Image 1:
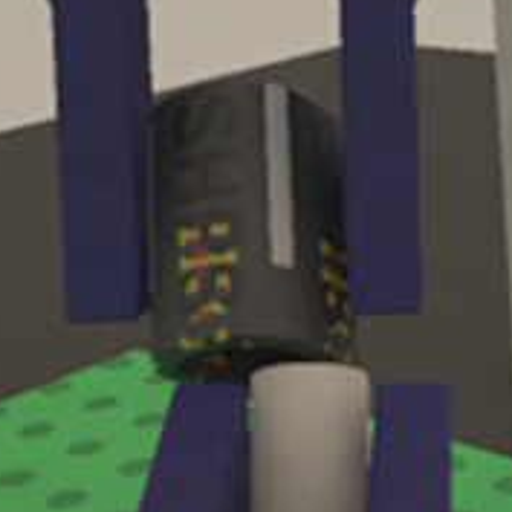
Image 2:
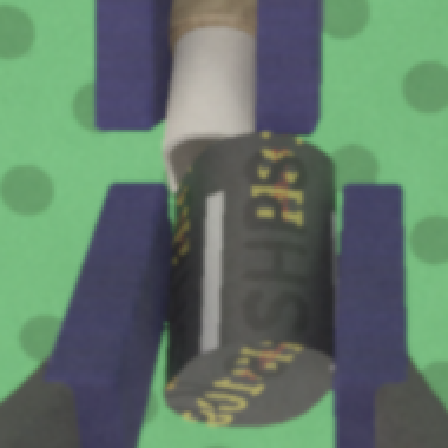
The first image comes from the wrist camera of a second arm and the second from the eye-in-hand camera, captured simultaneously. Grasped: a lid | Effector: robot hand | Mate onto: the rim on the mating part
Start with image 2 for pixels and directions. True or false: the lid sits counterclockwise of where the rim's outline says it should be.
False.
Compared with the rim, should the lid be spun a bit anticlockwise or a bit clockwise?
anticlockwise
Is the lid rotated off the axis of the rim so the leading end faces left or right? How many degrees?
Left, 2.7°
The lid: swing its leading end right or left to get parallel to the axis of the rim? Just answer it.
Right
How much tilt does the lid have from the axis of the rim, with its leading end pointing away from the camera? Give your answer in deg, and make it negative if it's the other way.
-0.9
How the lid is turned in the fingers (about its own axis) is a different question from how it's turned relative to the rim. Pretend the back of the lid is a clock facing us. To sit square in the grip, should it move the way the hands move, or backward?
It should move backward, 26.6°.
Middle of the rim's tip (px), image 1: (311,386)
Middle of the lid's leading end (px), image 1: (258,372)
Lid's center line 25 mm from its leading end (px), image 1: (250,142)
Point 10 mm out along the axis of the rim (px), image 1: (311,290)
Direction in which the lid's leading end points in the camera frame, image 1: [0.08, 0.93, -0.36]
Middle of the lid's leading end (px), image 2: (254,183)
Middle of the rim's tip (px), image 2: (212,172)
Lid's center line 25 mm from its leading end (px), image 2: (251,373)
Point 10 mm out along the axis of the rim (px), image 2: (206,242)
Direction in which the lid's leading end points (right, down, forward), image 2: [-0.04, -0.80, 0.60]
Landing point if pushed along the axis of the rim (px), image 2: (255,172)
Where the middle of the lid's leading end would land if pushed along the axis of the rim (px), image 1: (257,388)
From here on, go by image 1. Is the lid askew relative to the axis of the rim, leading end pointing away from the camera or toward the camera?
Toward
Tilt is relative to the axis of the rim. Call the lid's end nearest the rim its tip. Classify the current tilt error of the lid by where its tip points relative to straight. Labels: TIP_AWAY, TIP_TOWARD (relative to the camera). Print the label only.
TIP_TOWARD
